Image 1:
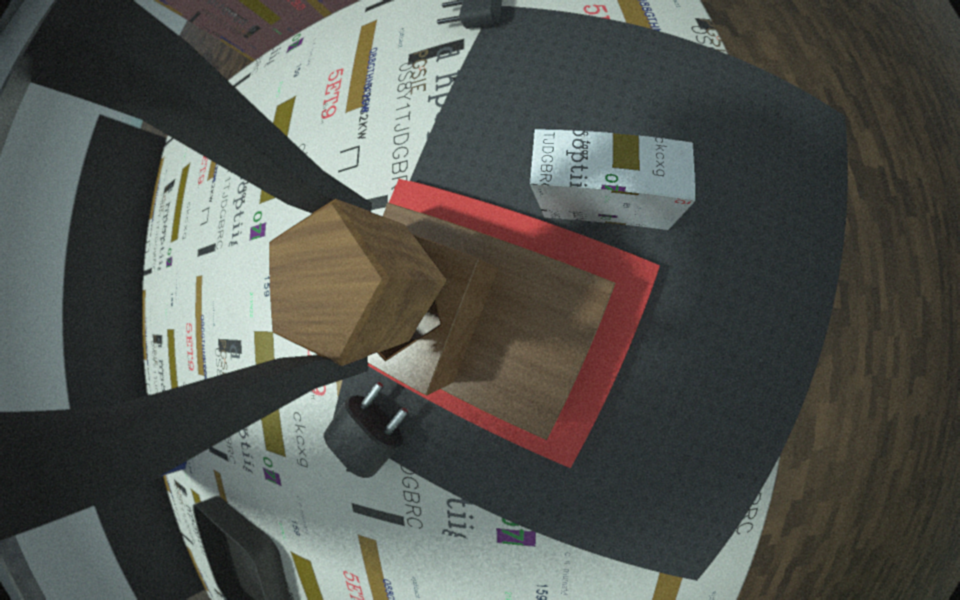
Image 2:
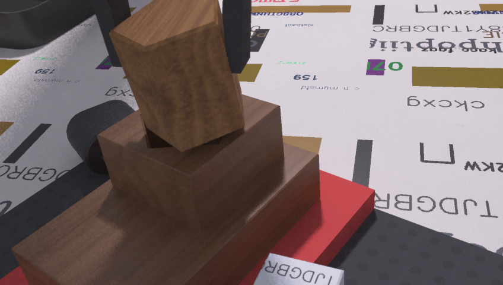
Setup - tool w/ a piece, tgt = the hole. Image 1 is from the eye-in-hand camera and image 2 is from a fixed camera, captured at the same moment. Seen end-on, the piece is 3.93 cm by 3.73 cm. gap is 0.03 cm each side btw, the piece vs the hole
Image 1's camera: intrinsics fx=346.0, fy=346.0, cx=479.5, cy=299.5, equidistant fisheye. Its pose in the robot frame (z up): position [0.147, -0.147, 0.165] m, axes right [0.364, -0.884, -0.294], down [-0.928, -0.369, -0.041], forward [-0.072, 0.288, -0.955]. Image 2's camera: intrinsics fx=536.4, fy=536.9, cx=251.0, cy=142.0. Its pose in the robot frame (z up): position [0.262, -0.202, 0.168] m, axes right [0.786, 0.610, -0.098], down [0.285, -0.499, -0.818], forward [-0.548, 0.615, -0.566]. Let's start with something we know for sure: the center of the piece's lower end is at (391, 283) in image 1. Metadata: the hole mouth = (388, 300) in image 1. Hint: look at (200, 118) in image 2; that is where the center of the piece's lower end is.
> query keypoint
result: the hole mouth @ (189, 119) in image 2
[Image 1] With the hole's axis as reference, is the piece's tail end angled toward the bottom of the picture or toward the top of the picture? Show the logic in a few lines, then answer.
Leading end at (391, 283)
30 mm back along its center line: (340, 283)
If it were straight, that would be at (333, 274)
The difference has a component of 8.6 px toward the bottom of the picture
At about 3.74 px/mm, that's 8.6 / 3.74 = 2.3 mm
Its tail end leans asin(2.3 / 30) = 4° that way, so its leading end points toward the top of the picture
Answer: Down

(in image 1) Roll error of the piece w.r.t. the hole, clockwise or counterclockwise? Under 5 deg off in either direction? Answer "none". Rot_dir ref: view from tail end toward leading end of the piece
Counterclockwise

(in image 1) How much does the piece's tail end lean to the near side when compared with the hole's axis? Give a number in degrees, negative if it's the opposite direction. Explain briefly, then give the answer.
If it were straight, the piece would be seen about 32° from end-on
It's seen about 27° from end-on
Its tail end leans 32 - 27 = 5° to the near side, so its leading end points to the far side
Answer: 5

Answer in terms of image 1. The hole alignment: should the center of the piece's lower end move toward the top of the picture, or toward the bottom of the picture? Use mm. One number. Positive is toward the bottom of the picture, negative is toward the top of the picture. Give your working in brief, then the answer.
Leading end at (391, 283), hole at (388, 300)
Gap along the axis ≈ 2.2 mm
Pushed straight in, it lands at (394, 283)
Its miss has a component of 17.1 px toward the top of the picture
Scale that way ≈ 2.86 px/mm
Offset = 17.1 / 2.86 = 6.0 mm
Answer: 6.0
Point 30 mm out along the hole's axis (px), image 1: (332, 295)
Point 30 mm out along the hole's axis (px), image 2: (175, 48)
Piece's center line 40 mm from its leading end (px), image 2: (169, 22)
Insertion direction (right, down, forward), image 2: [0.10, 0.82, 0.57]
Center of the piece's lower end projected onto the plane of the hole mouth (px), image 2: (201, 123)
